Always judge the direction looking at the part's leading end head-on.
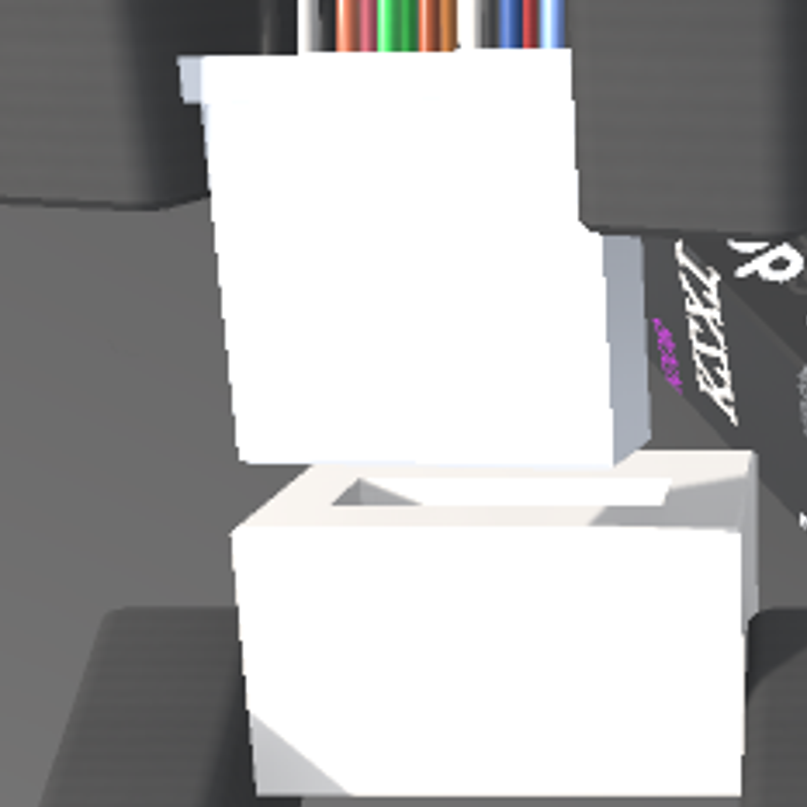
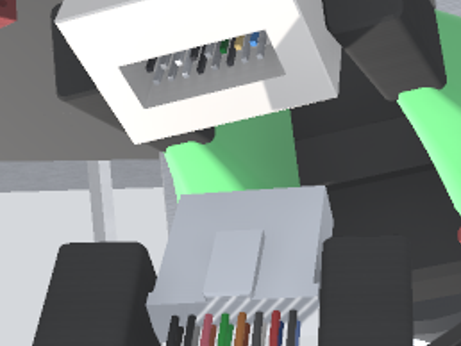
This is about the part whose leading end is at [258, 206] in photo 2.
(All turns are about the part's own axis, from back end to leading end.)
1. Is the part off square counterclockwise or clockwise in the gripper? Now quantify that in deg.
Clockwise, 5°
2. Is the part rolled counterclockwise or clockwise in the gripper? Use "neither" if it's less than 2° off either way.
Clockwise
